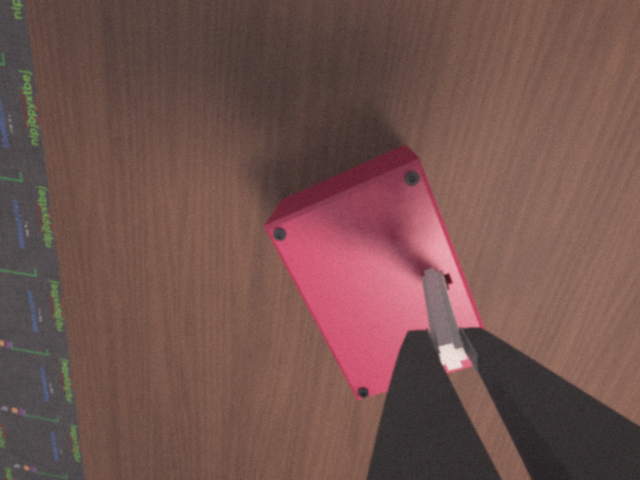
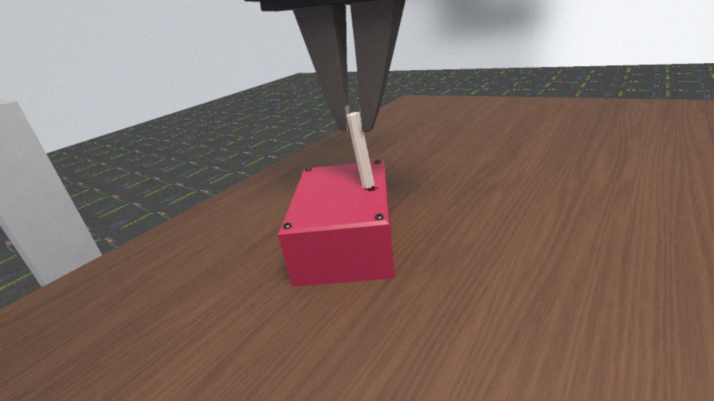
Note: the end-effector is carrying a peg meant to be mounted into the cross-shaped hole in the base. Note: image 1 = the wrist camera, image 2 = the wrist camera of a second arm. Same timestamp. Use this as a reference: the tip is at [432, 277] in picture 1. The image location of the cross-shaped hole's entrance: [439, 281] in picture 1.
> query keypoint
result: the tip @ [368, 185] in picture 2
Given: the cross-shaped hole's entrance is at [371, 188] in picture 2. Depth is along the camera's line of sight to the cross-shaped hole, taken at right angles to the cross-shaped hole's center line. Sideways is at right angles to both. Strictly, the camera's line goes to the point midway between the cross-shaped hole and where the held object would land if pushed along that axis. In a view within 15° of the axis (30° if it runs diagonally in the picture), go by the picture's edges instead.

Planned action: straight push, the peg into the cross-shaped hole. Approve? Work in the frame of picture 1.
No. Tilt the peg's rear end 4 deg to the right and 3 deg further from the camera, pivoting on its tip. Move the peg 2 mm to the right and 3 mm further from the camera. Then guide it straight in.
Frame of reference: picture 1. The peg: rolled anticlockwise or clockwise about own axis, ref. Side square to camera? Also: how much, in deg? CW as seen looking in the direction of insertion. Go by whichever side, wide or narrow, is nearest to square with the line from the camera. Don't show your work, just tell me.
Anticlockwise, 9 deg
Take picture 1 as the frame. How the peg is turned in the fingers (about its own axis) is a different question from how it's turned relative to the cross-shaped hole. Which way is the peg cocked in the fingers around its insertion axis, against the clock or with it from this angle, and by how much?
Against the clock, 21°
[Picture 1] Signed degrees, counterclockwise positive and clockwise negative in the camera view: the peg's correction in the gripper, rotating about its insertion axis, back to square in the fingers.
-21°
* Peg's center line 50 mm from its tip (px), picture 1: [449, 351]
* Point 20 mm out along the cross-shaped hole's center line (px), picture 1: [450, 306]
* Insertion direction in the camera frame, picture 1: [0.09, -0.35, 0.93]
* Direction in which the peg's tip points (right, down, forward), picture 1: [0.18, -0.34, 0.92]
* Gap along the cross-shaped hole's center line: 1 mm
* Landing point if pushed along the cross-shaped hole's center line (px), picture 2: [368, 186]
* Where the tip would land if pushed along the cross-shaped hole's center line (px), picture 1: [432, 277]
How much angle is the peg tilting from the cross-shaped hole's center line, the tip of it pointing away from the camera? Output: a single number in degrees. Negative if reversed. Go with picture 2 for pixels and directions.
-3
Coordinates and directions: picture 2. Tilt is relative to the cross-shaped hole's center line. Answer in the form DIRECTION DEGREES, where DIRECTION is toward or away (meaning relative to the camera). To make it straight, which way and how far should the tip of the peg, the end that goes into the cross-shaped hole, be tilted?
away 3
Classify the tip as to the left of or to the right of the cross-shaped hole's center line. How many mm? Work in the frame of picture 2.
Left, 2 mm
